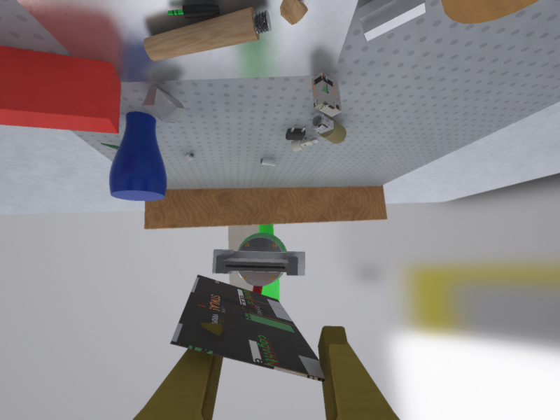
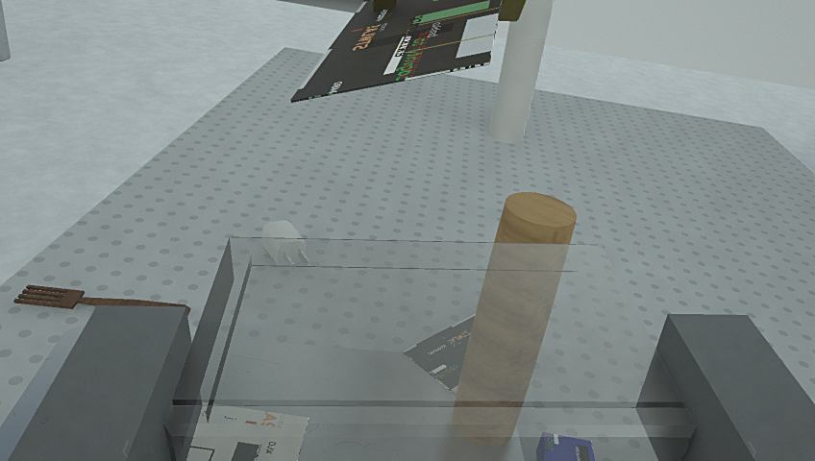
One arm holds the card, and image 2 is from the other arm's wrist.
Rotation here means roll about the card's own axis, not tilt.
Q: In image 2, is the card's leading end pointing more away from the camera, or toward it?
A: Toward
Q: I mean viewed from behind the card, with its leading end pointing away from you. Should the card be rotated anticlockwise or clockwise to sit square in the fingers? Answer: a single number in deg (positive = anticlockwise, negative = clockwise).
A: 19
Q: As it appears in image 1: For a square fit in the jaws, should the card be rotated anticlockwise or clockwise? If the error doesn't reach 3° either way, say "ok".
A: Anticlockwise
